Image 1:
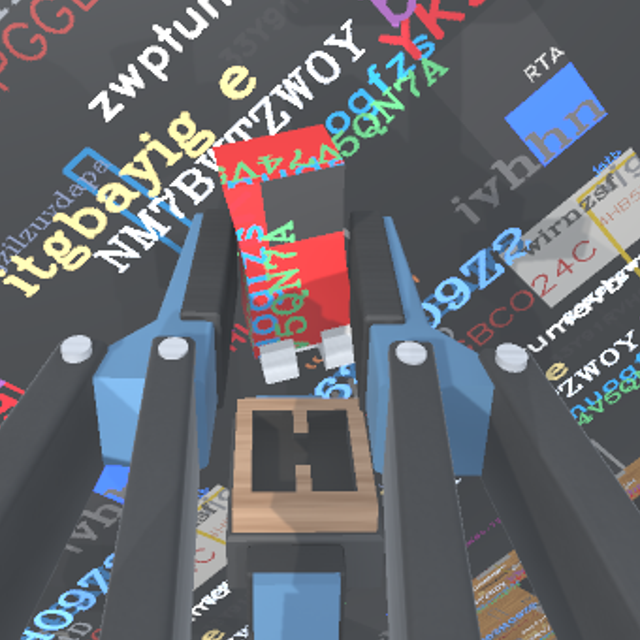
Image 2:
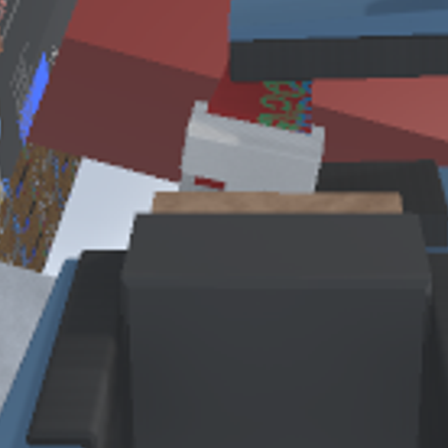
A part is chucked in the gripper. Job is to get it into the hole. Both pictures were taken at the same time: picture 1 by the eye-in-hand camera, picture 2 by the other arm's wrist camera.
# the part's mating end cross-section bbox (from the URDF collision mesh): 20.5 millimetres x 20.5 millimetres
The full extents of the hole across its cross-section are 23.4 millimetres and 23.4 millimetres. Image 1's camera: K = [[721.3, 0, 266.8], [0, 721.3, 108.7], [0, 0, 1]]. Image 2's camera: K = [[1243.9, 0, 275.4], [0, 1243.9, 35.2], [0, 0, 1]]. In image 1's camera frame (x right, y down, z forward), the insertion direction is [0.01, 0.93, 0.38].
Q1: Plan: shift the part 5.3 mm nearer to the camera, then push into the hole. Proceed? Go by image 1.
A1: Not yet. Swing the part's rear end 7 deg to the right and 6 deg further from the camera, pivoting on its leading end. Turn it 11 deg clockwise, as seen from its rear end. Then make that move, and guide it straight in.

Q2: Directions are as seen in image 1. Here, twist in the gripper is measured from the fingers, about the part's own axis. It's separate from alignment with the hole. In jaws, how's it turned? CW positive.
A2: -13°

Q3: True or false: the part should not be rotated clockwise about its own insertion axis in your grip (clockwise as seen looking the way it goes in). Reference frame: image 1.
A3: False
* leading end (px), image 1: (302, 340)
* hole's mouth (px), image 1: (301, 448)
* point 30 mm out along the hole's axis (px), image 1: (303, 345)
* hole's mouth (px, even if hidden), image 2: (276, 298)
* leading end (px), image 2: (242, 202)
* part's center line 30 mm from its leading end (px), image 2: (263, 103)
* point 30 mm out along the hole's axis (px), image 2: (276, 192)
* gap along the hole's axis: 26.9 mm
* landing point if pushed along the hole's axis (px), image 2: (236, 298)
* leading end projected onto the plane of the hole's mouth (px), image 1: (301, 430)
